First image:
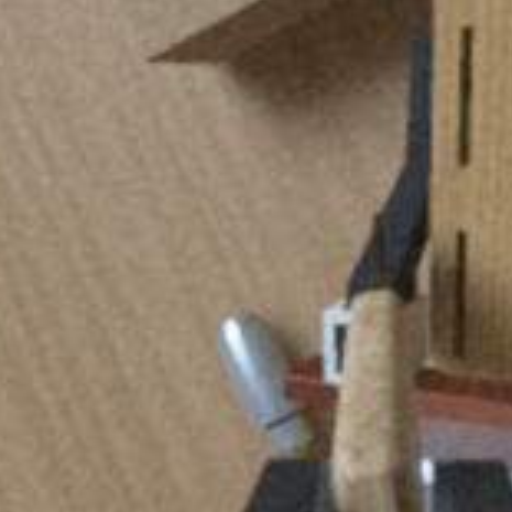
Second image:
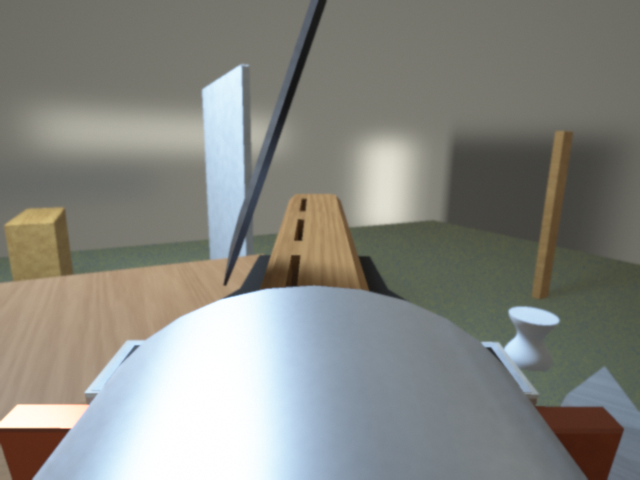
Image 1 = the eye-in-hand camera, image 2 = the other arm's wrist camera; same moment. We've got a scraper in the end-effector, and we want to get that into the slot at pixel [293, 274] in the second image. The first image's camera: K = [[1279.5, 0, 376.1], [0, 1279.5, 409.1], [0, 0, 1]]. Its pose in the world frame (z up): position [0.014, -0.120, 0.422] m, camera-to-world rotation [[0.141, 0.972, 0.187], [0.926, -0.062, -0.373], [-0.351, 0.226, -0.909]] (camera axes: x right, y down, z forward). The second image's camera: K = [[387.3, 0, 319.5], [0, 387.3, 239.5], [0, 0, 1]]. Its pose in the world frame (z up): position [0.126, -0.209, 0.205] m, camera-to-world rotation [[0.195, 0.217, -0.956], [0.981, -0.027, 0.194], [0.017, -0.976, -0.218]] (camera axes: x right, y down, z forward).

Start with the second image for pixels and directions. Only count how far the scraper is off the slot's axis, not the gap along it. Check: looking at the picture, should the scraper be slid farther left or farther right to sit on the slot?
Farther right

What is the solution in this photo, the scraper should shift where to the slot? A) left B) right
B

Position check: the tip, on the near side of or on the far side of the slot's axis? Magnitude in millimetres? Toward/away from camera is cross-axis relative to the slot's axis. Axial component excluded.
Far side, 6 mm

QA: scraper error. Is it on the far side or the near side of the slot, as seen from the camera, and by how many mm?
Far side, 6 mm

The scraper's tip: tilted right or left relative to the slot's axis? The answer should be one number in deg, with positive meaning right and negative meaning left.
-20

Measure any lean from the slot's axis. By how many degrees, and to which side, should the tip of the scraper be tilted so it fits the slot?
20° to the right

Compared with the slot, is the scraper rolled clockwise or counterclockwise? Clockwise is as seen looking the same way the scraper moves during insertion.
Counterclockwise

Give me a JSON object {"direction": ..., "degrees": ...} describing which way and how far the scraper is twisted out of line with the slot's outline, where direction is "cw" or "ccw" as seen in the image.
{"direction": "ccw", "degrees": 9}

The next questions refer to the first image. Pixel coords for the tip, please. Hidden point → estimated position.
(386, 270)

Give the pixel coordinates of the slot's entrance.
(460, 295)

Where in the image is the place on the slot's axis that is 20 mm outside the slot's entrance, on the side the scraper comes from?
(428, 319)

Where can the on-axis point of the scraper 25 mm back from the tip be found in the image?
(385, 300)

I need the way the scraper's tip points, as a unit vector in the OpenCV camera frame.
[0.01, -0.32, 0.95]

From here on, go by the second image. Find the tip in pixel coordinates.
(228, 263)

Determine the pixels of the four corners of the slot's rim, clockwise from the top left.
(291, 254), (300, 255), (295, 299), (282, 299)

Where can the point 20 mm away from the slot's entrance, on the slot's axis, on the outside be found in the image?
(292, 186)

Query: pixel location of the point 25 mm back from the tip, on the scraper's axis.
(262, 164)

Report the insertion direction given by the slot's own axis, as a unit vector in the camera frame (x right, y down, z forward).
[-0.01, 0.96, 0.29]

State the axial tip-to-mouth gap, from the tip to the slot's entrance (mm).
1 mm

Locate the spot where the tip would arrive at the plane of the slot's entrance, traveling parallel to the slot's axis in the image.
(228, 267)

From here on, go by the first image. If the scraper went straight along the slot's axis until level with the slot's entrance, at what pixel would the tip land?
(387, 269)
